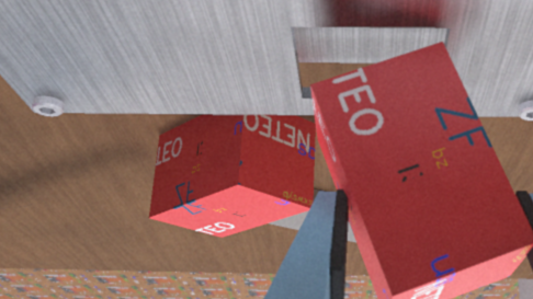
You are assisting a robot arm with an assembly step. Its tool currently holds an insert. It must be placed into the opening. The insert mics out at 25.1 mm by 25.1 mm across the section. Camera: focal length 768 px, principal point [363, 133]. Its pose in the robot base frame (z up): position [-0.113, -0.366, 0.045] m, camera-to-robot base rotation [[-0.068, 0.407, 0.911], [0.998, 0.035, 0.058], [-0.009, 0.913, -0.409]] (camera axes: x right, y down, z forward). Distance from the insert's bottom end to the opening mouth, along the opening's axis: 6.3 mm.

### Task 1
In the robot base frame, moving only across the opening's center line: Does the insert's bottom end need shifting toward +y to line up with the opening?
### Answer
no
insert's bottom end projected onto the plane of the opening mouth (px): [376, 65]
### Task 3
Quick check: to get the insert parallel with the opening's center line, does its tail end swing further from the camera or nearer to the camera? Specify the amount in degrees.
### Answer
2 deg nearer
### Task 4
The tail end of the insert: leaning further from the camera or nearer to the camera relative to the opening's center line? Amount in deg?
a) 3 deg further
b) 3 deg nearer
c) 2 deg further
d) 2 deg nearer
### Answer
c
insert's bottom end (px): [376, 93]
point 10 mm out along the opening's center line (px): [369, 112]
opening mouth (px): [369, 66]
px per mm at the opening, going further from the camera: 2.5
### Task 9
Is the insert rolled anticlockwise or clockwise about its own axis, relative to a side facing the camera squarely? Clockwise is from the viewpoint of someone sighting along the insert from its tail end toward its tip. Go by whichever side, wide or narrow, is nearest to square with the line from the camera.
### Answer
clockwise
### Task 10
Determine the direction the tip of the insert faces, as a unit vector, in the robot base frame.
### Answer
[0.00, -0.36, -0.93]
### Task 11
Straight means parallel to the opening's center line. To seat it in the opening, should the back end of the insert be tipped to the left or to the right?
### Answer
left
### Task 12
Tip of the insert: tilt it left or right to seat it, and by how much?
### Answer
Right by 21°
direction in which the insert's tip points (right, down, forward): [-0.35, -0.86, 0.36]
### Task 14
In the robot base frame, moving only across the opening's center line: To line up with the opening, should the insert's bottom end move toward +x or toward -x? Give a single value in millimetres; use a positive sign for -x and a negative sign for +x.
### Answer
-1
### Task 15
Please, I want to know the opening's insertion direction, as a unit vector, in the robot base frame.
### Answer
[0.00, 0.00, -1.00]
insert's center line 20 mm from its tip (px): [414, 185]
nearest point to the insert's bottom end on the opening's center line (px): [369, 94]
